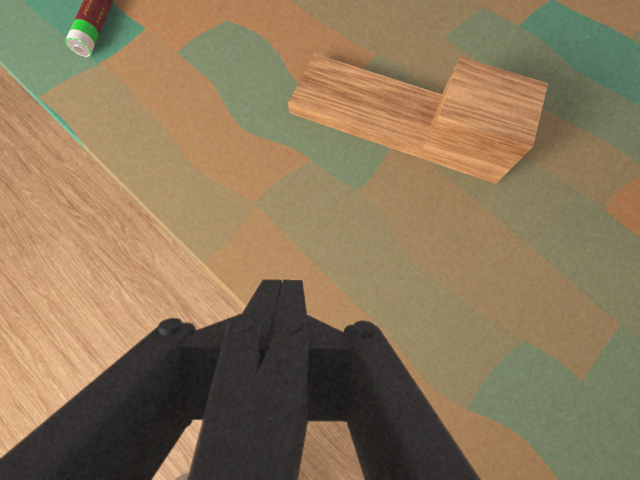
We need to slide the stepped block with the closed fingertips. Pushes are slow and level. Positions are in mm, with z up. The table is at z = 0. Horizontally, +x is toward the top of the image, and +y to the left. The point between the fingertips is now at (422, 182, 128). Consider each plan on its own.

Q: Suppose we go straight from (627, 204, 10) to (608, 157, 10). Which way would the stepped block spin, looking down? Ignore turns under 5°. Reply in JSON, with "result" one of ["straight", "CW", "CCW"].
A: {"result": "straight"}

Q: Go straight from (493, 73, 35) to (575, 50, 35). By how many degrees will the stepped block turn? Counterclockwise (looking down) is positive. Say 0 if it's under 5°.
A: 24
